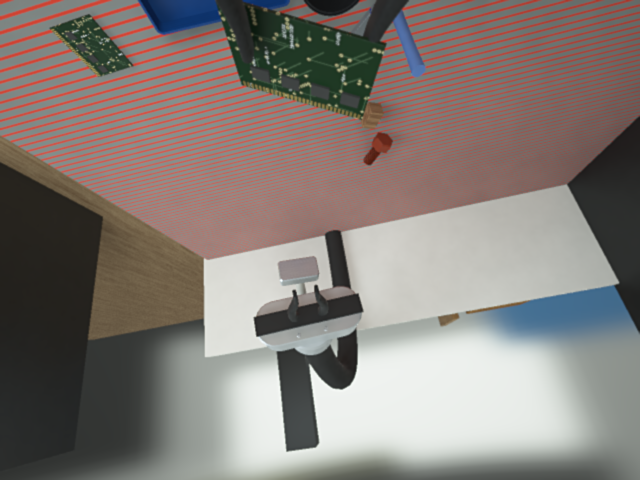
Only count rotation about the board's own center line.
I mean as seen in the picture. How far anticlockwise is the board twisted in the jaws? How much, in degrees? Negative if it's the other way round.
-14.5

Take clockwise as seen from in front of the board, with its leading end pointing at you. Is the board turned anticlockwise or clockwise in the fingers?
Anticlockwise

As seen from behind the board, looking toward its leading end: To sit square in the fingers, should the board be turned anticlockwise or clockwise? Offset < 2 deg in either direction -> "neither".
Anticlockwise
